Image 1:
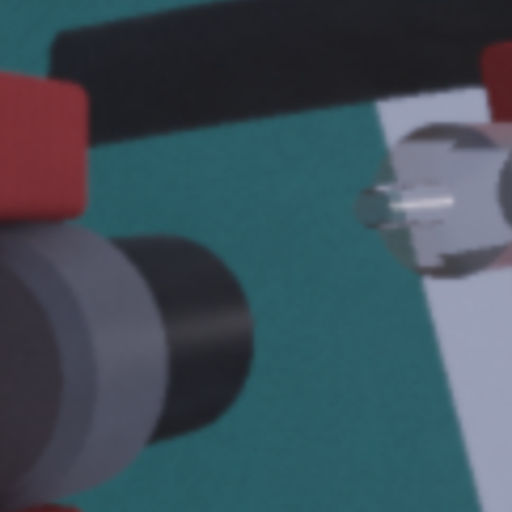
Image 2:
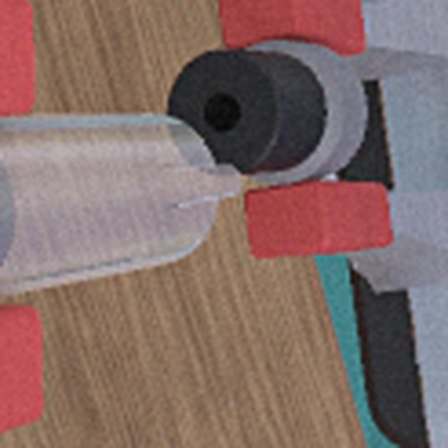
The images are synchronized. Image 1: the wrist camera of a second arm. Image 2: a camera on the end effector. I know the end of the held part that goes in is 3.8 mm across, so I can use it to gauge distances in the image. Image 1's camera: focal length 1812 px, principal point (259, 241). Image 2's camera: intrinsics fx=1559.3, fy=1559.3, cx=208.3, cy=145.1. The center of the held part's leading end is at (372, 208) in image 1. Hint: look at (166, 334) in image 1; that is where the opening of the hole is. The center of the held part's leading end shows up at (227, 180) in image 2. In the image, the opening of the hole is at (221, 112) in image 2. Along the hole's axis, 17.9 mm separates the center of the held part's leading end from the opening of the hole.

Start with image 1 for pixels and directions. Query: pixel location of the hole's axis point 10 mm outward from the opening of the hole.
(234, 321)

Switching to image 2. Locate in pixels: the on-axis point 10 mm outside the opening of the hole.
(179, 112)

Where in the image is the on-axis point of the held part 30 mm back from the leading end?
(63, 198)

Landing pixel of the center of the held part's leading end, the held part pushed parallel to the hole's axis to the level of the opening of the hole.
(299, 174)

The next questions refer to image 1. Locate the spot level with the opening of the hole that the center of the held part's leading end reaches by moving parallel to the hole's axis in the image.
(266, 216)

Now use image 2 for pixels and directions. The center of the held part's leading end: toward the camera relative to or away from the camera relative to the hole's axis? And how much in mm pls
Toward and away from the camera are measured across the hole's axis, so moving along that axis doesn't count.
toward, 9 mm

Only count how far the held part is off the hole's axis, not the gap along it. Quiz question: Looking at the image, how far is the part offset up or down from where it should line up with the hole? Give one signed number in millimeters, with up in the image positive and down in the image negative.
-7 mm

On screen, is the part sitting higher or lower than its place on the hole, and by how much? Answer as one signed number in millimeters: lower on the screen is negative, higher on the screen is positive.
-7 mm
